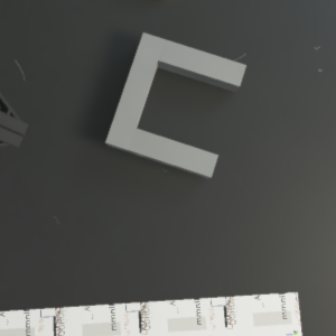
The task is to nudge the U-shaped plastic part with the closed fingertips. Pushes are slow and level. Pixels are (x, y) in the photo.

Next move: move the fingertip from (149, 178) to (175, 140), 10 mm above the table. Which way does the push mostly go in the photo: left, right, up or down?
up

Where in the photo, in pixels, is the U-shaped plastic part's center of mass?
(165, 102)

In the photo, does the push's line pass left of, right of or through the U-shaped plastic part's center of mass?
Right of it

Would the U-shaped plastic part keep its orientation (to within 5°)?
No
